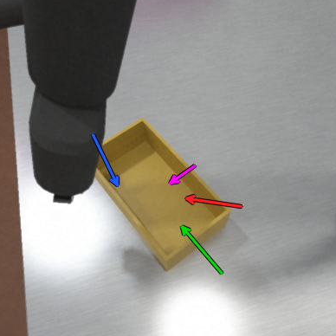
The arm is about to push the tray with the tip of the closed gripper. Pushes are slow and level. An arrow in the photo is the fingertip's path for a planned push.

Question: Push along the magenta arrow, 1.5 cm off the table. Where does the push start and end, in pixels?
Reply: From (194, 166) to (170, 182)

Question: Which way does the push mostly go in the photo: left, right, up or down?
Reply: left

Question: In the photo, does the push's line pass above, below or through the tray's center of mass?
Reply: Through it

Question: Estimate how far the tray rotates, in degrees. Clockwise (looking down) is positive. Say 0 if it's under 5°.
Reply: 0
